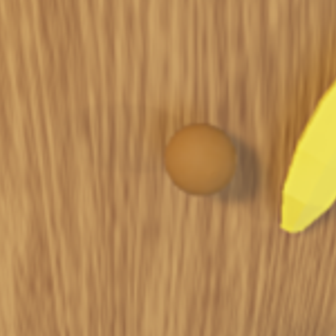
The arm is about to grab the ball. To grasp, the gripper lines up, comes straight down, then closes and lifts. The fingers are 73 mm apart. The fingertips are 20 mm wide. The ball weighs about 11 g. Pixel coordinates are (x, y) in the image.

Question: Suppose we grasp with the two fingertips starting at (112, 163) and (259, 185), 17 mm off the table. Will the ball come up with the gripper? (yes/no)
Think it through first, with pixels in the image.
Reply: Way in: clear.
The fingers overlap it by 16 mm from their tips.
Width at the pads: 33 mm
Once gripped, the pads press on it about 5° from head-on.
Weight: about 11 g
Center of mass: (200, 159), 7 mm horizontally from the middle of where it's gripped
The pads can hold that.
Answer: yes
